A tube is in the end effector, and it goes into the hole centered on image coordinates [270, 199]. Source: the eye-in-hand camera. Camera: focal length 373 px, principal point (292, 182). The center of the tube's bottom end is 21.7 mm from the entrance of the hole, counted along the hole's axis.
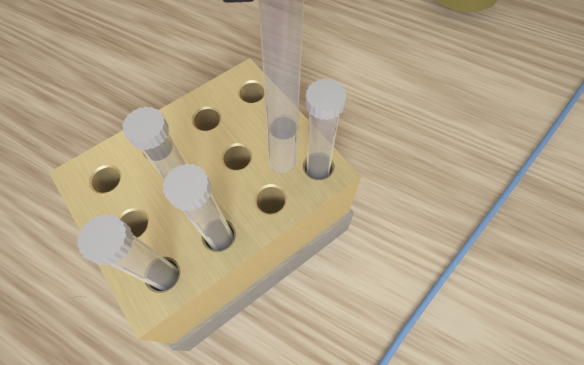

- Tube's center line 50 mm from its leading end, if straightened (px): (277, 98)
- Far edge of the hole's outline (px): (269, 186)
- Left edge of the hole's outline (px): (256, 201)
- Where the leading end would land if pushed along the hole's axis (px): (283, 181)
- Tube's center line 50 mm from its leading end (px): (281, 91)
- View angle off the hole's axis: 23°
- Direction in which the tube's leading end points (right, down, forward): [-0.02, 0.49, 0.87]
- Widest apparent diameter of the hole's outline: 29 px
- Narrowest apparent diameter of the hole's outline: 27 px

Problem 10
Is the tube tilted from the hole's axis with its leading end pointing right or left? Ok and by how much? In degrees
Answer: Left, 3°

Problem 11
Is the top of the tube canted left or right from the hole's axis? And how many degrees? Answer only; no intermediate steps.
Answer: Right, 3°

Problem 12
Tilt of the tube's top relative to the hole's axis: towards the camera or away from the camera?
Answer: Away

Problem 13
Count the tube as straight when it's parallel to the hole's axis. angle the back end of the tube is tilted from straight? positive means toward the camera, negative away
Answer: -4°

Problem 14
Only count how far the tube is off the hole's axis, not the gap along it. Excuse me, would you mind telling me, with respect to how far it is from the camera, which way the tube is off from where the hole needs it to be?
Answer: Too far from the camera

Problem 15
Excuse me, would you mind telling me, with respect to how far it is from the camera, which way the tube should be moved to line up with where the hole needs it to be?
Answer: Nearer the camera
